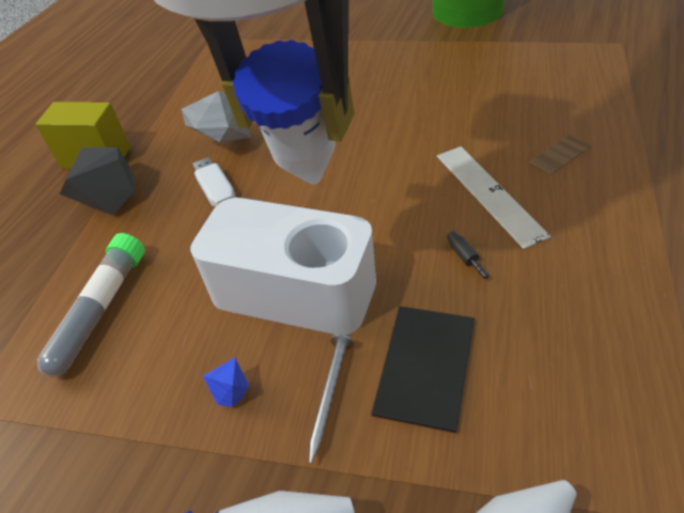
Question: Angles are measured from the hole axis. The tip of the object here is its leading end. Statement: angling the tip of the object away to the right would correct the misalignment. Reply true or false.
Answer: false
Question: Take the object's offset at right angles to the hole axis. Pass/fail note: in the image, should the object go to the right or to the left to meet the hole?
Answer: To the left
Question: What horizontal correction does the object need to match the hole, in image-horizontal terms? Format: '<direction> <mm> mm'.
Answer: left 4.0 mm
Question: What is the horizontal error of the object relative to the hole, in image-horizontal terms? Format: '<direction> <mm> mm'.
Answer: right 4.0 mm
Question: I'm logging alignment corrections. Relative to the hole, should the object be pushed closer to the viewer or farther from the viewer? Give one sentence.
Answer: It should be pushed closer to the viewer.
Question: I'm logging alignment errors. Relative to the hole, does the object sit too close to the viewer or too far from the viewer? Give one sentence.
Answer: It sits too far from the viewer.
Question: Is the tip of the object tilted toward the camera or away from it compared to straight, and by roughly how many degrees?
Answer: Away from the camera, 15.5°
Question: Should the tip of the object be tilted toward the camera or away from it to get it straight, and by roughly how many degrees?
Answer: Toward the camera, 15.5°
